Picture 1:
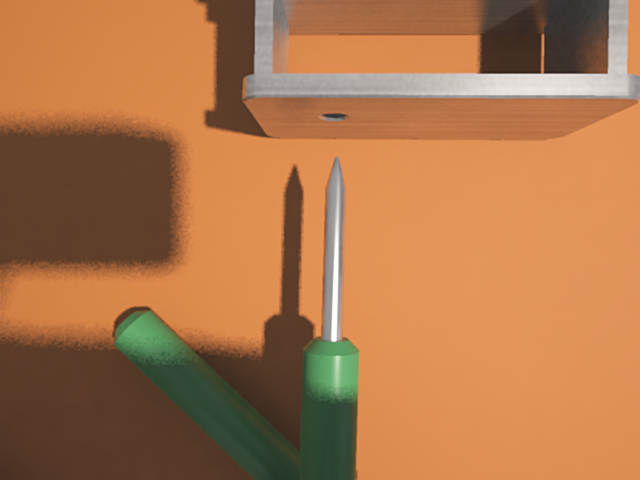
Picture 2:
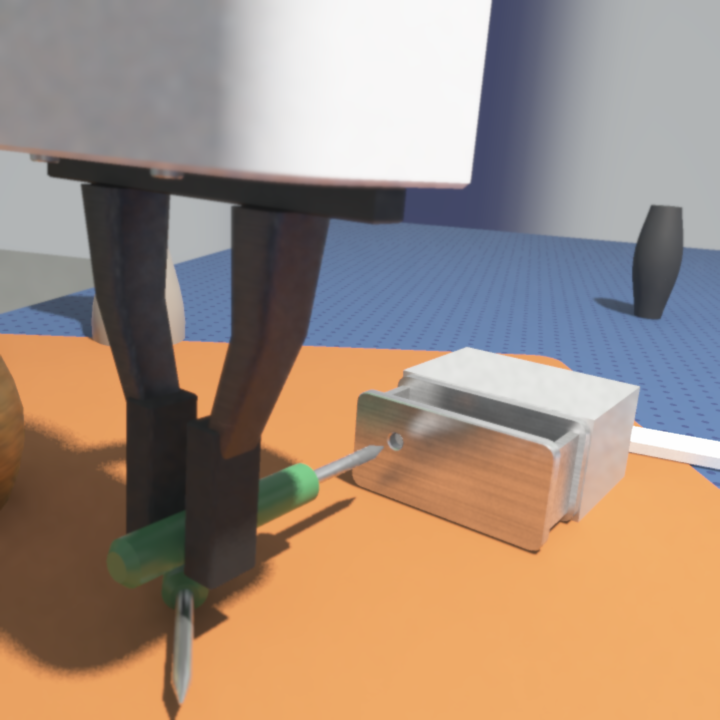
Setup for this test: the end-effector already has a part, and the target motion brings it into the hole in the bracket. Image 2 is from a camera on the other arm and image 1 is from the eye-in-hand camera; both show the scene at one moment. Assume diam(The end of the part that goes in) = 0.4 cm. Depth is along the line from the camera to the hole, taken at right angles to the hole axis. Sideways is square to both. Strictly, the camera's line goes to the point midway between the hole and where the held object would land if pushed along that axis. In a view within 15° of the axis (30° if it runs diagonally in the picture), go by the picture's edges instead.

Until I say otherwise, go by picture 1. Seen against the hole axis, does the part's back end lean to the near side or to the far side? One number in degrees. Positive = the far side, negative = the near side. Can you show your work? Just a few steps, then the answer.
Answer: If it were straight, the part would be seen about 80° from end-on
It's seen about 80° from end-on
Its back end leans 80 - 80 = 0°
Answer: 0
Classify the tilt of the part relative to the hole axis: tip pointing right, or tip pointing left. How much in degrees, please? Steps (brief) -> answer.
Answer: Tip at (336, 156)
50 mm back along its center line: (329, 427)
If it were straight, that would be at (333, 426)
The difference has a component of 3.9 px left
At about 5.41 px/mm, that's 3.9 / 5.41 = 0.7 mm
Its back end leans asin(0.7 / 50) = 1° that way, so its tip points right
Answer: right, 1 deg
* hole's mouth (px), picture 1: (334, 117)
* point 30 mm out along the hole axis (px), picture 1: (332, 278)
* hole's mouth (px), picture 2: (395, 441)
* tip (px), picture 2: (383, 446)
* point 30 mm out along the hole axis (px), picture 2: (334, 471)
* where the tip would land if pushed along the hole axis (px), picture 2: (396, 440)
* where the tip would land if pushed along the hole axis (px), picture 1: (337, 116)
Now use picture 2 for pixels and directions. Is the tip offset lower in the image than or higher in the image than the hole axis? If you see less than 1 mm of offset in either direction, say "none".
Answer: none
